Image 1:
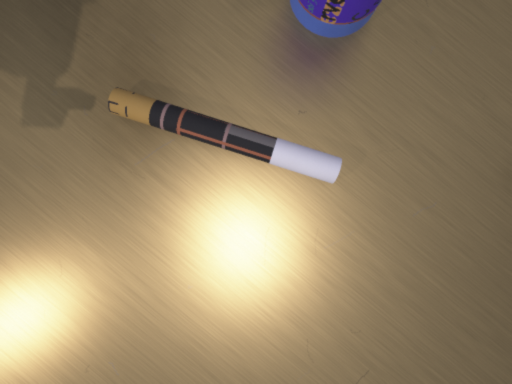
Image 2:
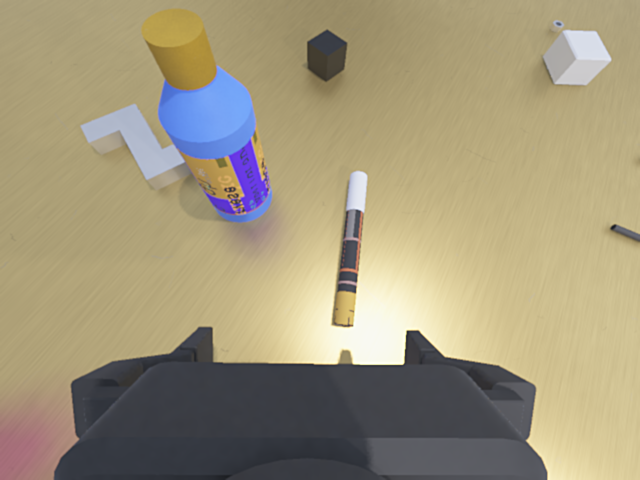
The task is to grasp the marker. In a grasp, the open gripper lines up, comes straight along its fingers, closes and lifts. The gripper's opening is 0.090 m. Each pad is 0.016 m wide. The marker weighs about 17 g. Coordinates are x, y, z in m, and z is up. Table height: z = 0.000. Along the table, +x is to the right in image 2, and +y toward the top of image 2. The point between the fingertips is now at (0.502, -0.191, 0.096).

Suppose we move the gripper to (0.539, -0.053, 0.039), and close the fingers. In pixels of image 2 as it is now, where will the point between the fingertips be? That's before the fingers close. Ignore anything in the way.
(355, 174)

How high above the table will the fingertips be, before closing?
0.039 m

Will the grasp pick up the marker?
No

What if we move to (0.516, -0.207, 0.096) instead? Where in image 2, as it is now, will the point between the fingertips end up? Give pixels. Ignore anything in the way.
(341, 383)

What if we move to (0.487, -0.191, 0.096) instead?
(278, 346)

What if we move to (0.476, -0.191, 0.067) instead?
(263, 347)

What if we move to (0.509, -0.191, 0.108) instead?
(326, 345)

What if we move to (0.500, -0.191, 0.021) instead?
(307, 349)

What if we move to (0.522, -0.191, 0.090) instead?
(350, 346)

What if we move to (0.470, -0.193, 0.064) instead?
(254, 351)

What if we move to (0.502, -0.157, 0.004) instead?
(310, 305)
